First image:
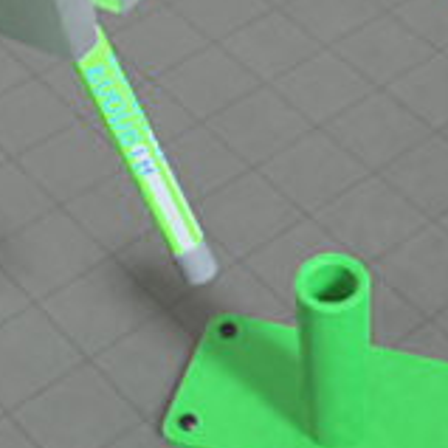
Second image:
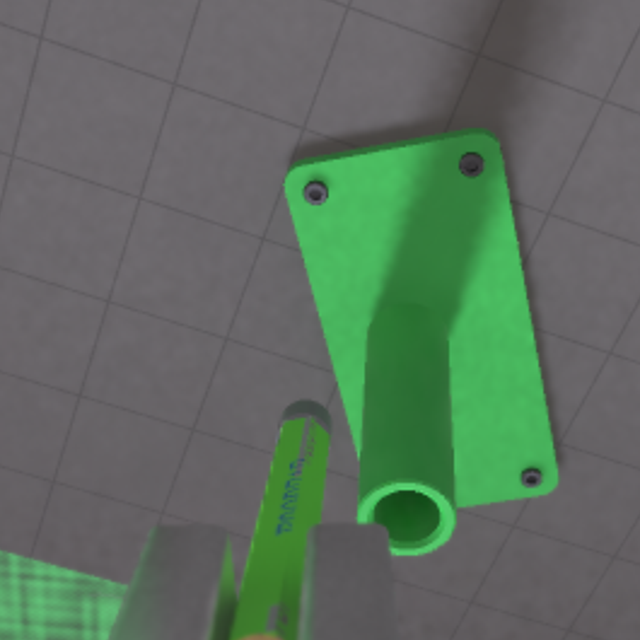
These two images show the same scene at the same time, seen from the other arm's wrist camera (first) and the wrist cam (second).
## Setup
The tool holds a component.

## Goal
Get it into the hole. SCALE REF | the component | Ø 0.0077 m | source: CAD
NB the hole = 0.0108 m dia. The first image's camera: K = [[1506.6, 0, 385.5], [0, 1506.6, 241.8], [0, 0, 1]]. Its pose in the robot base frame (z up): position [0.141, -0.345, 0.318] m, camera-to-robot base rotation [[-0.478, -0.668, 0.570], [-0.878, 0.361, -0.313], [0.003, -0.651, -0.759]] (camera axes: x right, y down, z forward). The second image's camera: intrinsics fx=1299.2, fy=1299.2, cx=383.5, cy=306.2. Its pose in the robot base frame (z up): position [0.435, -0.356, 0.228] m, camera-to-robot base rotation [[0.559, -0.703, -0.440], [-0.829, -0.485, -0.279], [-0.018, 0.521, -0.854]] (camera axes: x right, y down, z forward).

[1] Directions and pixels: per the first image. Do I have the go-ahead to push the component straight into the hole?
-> No. Swing the component's rear end 16 degrees right and 13 degrees closer to the camera, pivoting on its leading end. Shift the component 26.9 mm right. Then guide it straight in.
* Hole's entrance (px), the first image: (331, 281)
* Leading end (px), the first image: (201, 275)
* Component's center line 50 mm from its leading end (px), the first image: (102, 79)
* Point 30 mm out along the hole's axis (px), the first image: (327, 184)
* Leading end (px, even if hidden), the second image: (306, 423)
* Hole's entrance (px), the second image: (406, 519)
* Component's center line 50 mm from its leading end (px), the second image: (283, 547)
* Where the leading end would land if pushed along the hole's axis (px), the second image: (308, 403)
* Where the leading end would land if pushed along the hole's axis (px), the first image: (203, 291)

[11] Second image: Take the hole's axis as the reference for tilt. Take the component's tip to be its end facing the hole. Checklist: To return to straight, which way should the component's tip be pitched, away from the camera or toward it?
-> The tip should be pitched 21° toward the camera.

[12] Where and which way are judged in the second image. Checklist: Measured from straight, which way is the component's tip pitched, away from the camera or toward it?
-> The tip is pitched 21° away from the camera.
